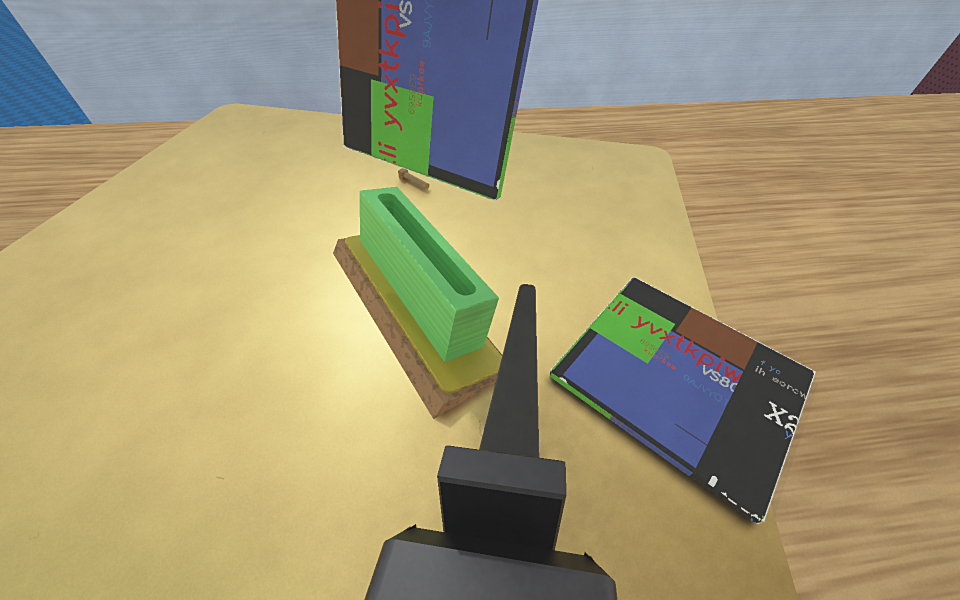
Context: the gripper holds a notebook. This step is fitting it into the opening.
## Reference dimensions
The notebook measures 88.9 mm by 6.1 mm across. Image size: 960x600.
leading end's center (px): (416, 171)
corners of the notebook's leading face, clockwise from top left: (345, 147), (351, 146), (497, 198), (493, 200)
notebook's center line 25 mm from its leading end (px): (420, 114)
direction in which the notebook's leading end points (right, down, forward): [-0.15, 0.80, 0.58]
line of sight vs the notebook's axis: 71°
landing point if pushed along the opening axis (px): (411, 226)
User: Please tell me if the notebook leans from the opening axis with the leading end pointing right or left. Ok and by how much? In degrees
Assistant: 2° right
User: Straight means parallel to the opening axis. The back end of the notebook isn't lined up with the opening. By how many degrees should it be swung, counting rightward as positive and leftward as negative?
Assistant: +2°
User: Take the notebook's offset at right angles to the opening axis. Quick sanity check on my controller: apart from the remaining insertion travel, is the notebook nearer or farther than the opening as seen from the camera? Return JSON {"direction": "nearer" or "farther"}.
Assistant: {"direction": "farther"}
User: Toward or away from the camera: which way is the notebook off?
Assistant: Away from the camera
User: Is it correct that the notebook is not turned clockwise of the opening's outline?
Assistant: Yes
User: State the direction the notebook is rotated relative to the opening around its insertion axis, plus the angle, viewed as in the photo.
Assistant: counterclockwise, 26°
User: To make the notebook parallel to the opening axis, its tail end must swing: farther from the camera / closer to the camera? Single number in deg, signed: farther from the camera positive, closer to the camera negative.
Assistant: -6
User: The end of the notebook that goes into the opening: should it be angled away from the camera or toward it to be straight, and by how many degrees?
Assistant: Away from the camera, 6°
